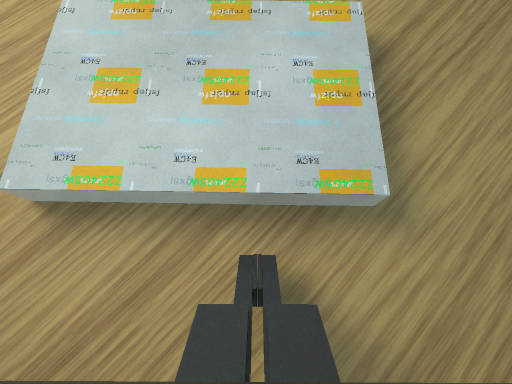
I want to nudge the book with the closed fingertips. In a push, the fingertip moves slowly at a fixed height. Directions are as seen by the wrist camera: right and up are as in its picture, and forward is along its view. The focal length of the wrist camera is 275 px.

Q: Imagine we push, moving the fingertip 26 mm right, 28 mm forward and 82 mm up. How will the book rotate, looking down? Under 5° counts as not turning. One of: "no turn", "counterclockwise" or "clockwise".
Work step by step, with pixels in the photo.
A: The push goes from (257, 262) to (304, 103).
In the photo, it goes mostly up.
The center of mass is at (206, 95).
The push's line passes right of the center of mass.
Pushing up, right of the center of mass, turns it counterclockwise.
Answer: counterclockwise

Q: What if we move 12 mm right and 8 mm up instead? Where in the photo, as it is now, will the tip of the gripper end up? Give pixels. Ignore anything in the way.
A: (283, 245)

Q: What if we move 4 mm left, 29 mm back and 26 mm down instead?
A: (247, 356)
